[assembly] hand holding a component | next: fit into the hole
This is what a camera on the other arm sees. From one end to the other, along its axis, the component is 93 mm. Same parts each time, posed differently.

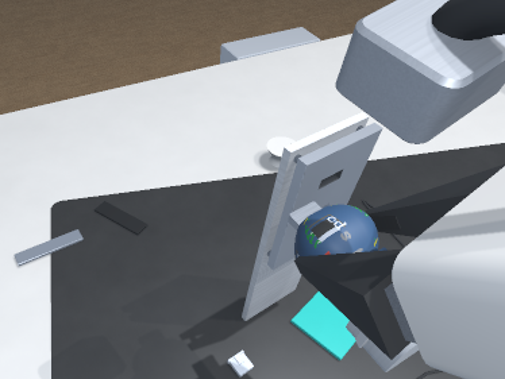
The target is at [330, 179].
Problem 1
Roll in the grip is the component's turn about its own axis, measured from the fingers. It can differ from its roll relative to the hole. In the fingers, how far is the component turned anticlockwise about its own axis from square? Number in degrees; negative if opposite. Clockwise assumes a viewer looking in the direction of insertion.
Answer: 0.0
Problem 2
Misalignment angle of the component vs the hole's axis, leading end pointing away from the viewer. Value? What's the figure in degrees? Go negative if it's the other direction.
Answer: 2.9
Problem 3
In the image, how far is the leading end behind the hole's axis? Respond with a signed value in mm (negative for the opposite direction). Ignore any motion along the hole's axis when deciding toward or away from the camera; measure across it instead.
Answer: -23.0
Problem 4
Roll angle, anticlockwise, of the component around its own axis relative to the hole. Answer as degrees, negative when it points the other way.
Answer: 6.5

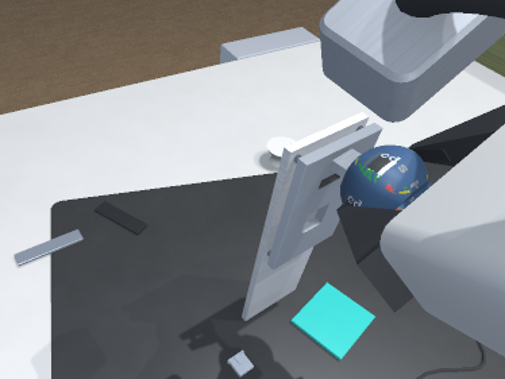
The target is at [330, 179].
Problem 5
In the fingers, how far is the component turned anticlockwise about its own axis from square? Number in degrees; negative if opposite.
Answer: -29.0
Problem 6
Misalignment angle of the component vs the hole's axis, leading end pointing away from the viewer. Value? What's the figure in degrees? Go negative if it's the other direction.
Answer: -3.0
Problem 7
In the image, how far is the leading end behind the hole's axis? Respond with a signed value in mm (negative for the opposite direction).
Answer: -10.5
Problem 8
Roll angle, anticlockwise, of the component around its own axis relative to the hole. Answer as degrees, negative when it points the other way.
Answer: 0.7

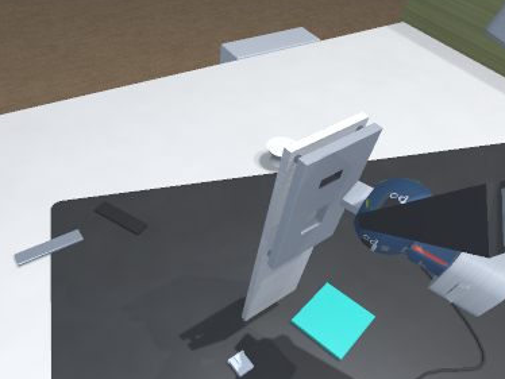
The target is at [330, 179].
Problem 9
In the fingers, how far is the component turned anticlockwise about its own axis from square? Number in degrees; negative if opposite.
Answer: 26.5
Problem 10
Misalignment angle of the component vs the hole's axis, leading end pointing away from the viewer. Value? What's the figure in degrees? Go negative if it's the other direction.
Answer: -10.6
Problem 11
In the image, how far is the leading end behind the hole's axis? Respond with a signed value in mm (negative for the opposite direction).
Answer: 3.8
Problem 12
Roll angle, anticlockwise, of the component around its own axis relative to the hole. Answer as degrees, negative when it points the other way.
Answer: 10.9
